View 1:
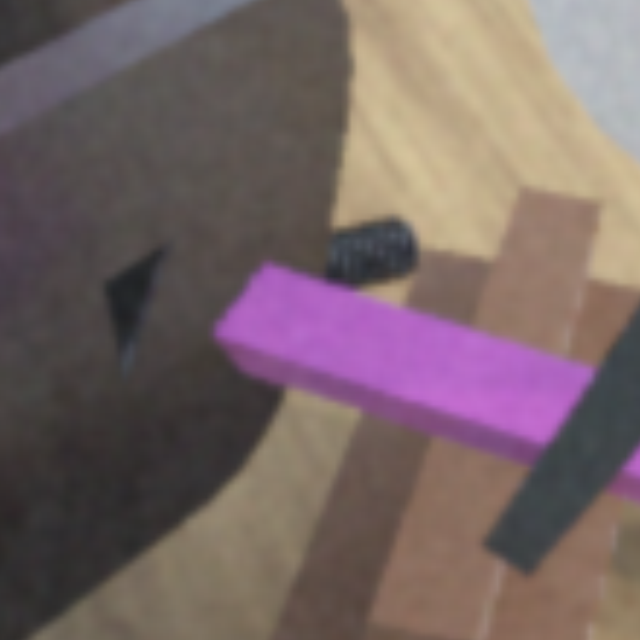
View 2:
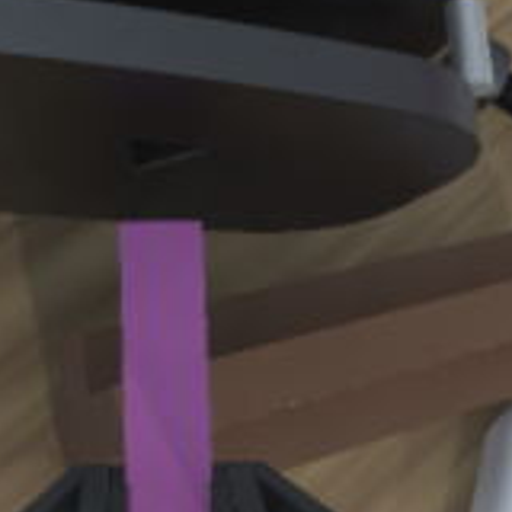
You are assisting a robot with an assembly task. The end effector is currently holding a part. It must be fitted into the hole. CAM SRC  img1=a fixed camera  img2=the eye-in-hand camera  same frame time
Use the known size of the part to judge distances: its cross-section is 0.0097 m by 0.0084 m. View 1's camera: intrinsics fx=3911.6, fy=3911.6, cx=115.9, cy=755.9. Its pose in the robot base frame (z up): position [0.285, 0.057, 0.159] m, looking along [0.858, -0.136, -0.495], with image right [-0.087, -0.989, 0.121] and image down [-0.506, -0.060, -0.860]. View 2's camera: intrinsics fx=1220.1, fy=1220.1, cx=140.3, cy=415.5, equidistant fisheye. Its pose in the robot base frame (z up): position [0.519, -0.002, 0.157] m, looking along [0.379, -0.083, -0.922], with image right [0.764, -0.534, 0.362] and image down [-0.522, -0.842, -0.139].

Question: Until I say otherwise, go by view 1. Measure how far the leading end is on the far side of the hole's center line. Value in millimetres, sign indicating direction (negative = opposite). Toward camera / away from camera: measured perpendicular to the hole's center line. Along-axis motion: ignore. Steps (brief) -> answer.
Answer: View 1: leading end at [237, 322], hole at [135, 300]
View 2: leading end at [160, 226], hole at [153, 153]
Let g be the gap along the axis, d the offset away from view 1's camera, and s the offset downward in view 1
s ≈ -1.0 mm
In view 1 it looks 8.9 mm out along the axis: 0.92 g + 0.39 d = 8.9
In view 2 it looks 0.5 mm across the axis (right is positive): 0.68 d - 0.74 s = 0.5
Solving: g = 9.8 mm, d = -0.4 mm
So: -0.4

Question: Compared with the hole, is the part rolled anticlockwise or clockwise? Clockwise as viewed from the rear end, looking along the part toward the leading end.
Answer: Anticlockwise
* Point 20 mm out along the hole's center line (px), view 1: [343, 369]
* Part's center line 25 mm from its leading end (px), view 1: [505, 410]
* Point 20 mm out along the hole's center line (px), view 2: [158, 311]
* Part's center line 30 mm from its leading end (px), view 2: [168, 475]
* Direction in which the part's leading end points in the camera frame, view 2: [-0.03, -0.99, 0.14]
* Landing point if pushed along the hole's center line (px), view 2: [157, 151]
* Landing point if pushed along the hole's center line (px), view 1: [137, 289]
